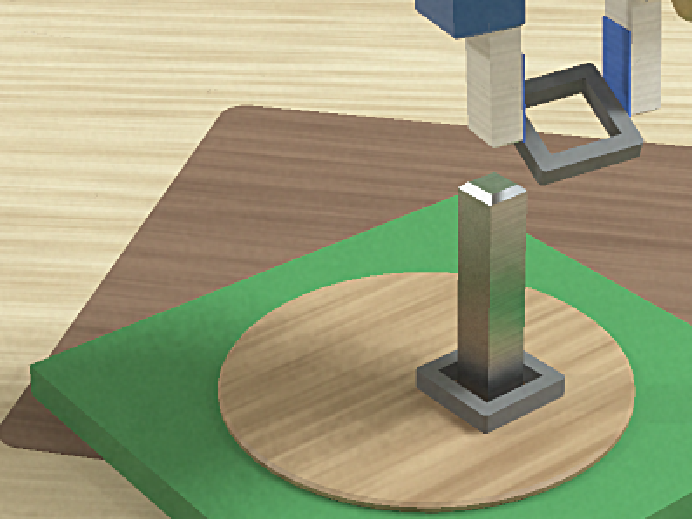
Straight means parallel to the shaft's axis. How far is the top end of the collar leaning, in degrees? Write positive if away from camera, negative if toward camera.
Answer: -22°
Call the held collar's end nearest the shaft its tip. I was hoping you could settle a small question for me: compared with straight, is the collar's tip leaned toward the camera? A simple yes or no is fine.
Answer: No
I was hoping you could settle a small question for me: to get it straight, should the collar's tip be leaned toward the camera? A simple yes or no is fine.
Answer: Yes
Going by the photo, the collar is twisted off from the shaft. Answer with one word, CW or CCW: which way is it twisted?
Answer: CW
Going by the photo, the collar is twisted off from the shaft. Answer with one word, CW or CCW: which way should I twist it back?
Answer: CCW
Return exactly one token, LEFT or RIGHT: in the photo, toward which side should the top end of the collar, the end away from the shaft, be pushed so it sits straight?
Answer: LEFT
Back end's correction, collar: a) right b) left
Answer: b
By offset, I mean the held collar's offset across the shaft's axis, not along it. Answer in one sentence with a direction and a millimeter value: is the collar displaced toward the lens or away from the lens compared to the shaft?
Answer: It is displaced 3 mm away from the lens.
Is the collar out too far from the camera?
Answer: Yes
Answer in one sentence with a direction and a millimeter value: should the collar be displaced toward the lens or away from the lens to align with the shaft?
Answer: It should be displaced 3 mm toward the lens.
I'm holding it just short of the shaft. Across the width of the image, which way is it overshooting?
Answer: To the right.
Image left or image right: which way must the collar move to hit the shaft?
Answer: Image left
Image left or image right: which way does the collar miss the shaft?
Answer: Image right
